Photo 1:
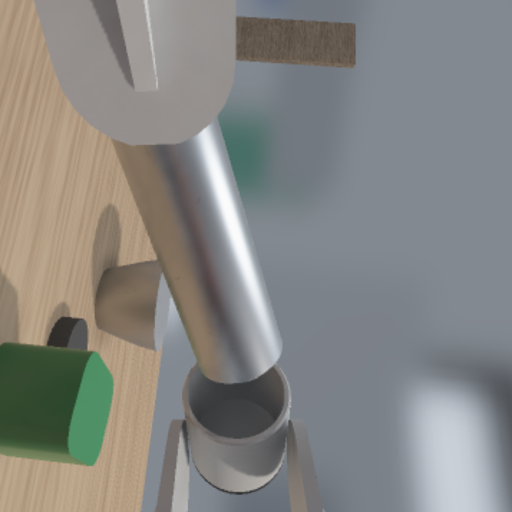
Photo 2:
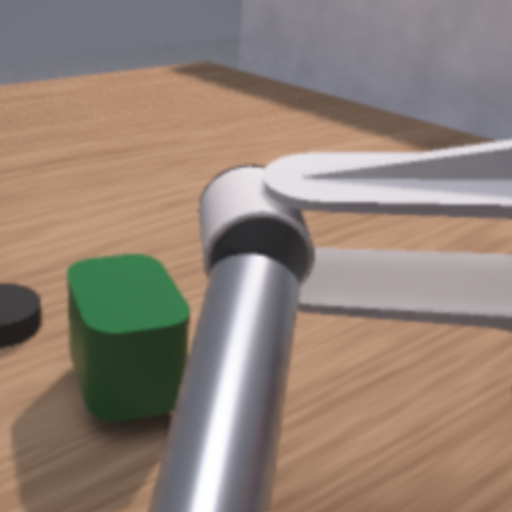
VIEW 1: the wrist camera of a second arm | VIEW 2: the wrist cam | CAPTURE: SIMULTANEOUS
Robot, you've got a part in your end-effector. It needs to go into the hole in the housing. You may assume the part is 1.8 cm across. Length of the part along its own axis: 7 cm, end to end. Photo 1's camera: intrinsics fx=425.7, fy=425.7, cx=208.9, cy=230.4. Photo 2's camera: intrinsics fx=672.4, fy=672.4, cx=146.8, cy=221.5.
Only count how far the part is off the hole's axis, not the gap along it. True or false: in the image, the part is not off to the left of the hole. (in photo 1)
True

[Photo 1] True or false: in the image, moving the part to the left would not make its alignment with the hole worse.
True

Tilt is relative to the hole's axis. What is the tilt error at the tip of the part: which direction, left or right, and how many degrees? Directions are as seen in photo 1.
Right, 15°

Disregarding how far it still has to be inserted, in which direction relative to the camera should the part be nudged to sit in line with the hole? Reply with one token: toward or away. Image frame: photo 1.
toward

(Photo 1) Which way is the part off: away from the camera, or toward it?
away

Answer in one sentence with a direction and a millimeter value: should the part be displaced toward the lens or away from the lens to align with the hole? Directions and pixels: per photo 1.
It should be displaced 2 mm toward the lens.

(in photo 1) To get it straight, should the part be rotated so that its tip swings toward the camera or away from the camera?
Away from the camera

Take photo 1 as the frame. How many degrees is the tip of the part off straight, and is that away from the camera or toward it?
15°, toward the camera

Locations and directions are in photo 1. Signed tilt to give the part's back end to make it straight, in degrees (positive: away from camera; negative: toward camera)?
-15°
